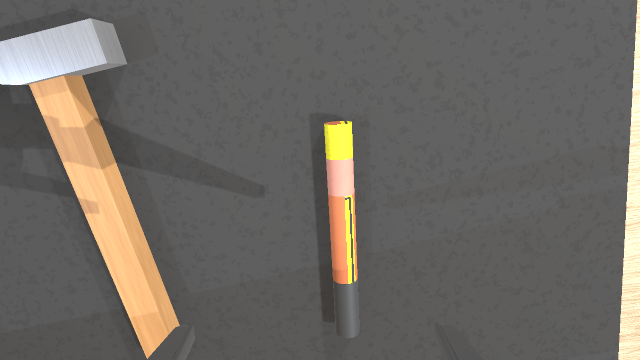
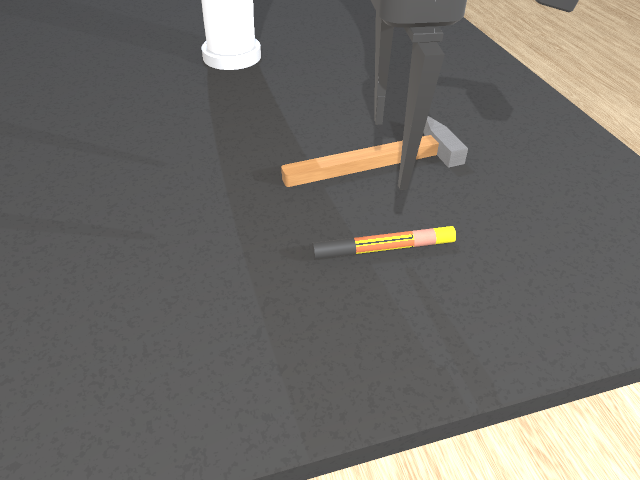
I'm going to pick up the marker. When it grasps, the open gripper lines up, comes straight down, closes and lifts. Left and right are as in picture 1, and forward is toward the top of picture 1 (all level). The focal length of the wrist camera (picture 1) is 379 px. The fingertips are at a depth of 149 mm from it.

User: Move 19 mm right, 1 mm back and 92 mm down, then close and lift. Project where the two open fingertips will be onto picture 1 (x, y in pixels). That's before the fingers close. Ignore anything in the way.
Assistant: (270, 236) and (419, 235)

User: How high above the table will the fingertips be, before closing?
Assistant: 7 mm

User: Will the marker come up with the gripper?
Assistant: Yes

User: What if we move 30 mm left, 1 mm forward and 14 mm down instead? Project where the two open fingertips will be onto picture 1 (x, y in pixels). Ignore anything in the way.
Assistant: (132, 307) and (353, 306)

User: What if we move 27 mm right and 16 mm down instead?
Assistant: (268, 306) and (483, 304)

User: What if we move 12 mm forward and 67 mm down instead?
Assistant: (229, 233) and (399, 232)

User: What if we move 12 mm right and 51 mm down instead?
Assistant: (247, 267) and (427, 266)
